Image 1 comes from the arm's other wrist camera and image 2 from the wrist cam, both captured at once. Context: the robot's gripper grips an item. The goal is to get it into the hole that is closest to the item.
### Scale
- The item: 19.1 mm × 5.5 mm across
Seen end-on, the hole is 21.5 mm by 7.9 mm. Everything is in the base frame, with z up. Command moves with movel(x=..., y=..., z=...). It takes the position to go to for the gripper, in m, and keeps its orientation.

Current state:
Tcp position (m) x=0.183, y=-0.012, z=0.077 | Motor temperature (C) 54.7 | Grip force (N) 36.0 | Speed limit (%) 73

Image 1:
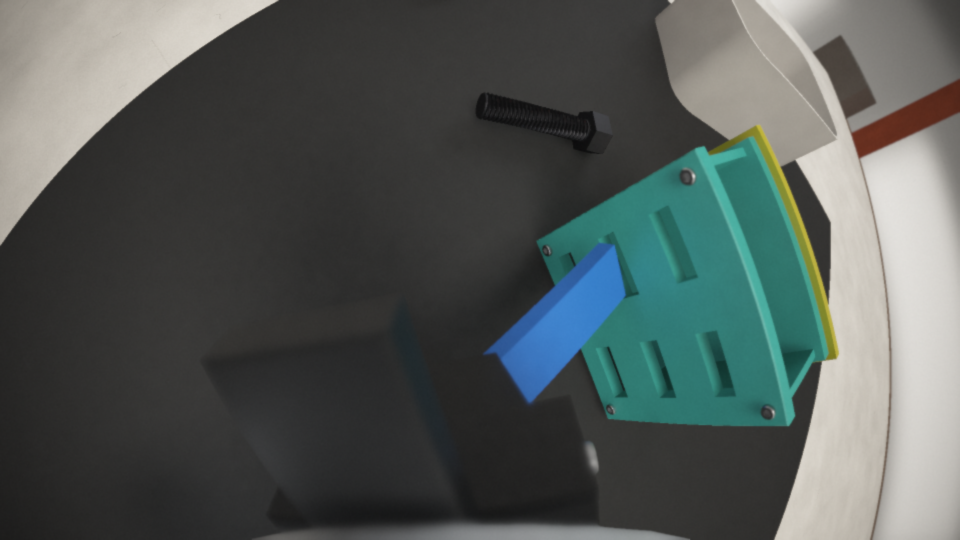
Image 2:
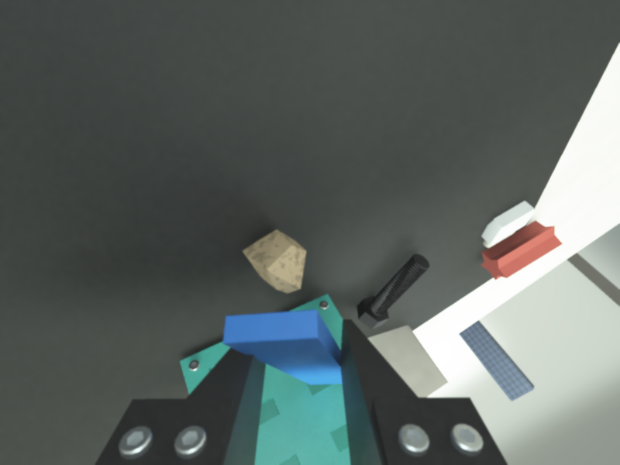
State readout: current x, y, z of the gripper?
x=0.183, y=-0.012, z=0.077
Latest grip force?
36.0 N
